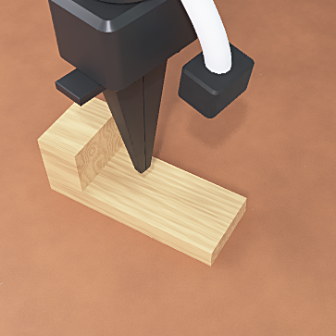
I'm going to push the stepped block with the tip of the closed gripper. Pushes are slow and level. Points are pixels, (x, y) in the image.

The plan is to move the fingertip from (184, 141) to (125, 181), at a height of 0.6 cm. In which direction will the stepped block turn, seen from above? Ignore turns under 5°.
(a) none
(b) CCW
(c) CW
a

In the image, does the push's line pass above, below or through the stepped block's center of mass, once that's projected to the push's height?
Through it

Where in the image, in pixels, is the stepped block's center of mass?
(124, 175)

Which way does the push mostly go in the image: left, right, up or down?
left
